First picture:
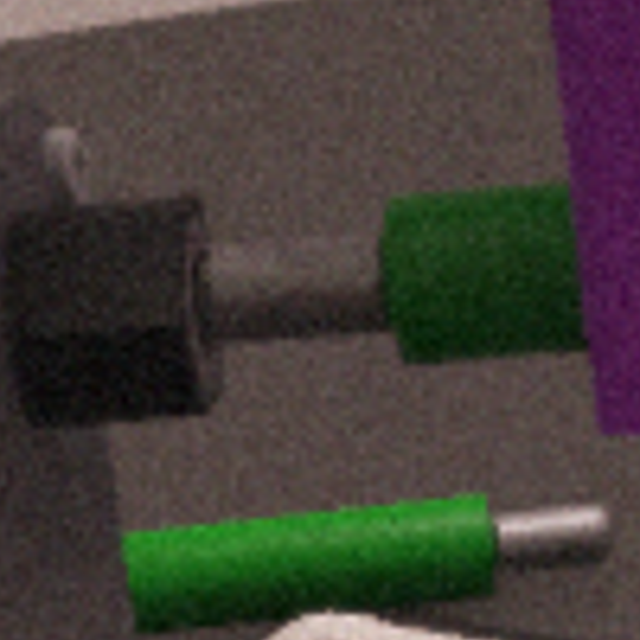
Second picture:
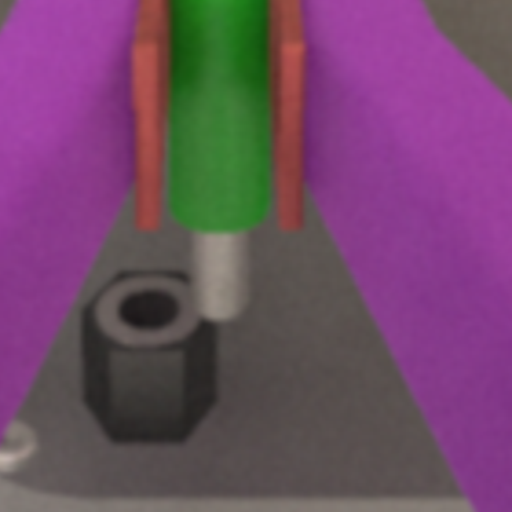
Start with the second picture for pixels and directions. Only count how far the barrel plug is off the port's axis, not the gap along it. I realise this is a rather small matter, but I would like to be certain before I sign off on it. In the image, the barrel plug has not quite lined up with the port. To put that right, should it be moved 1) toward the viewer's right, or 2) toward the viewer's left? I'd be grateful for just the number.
2

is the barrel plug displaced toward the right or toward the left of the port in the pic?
toward the right

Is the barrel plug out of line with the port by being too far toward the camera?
Yes

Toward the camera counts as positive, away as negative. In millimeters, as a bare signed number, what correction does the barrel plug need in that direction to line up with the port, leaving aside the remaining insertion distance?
-1.7

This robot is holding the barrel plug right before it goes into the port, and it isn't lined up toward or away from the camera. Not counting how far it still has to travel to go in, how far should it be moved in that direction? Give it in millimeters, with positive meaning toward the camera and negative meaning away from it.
-1.7 mm
